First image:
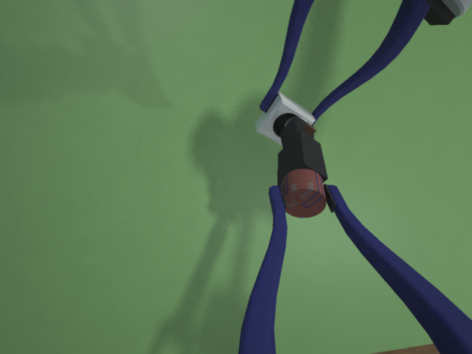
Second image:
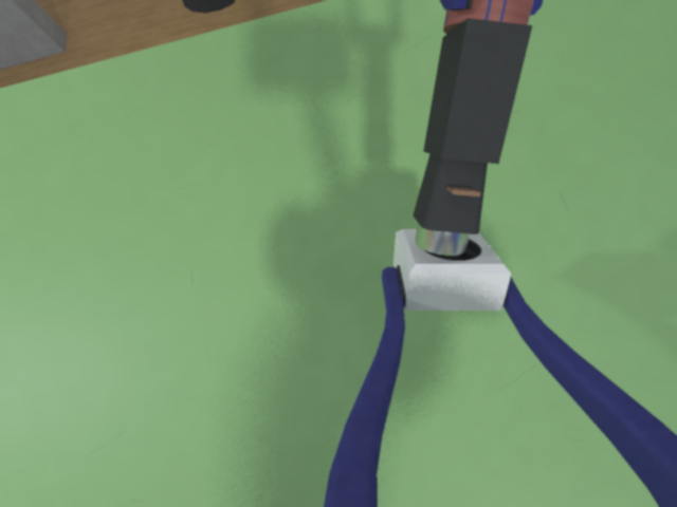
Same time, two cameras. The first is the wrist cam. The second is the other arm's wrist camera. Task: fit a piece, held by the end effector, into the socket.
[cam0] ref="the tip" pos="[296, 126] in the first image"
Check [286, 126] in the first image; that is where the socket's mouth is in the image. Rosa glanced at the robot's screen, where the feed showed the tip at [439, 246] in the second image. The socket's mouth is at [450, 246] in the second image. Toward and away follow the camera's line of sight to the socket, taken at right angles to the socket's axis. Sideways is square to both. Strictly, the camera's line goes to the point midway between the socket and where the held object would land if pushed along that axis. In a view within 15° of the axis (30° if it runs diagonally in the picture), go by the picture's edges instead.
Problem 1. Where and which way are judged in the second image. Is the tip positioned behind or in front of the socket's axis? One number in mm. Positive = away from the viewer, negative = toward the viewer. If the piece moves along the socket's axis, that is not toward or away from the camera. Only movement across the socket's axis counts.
-5.2
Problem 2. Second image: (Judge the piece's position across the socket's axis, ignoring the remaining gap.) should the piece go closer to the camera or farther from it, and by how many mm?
farther from the camera, 5.2 mm
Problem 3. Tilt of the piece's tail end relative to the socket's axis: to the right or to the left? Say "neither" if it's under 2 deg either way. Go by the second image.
Right
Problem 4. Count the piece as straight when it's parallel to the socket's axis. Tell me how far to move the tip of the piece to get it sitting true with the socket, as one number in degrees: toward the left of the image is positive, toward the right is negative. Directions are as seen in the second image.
-3°
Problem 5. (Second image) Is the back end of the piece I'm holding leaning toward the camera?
No.
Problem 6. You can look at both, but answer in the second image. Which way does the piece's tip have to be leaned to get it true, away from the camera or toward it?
Away
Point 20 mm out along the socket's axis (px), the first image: [292, 139]
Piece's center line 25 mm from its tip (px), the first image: [298, 146]
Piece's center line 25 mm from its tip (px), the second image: [455, 167]
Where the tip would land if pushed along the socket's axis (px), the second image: [438, 251]
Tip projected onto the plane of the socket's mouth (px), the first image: [295, 125]
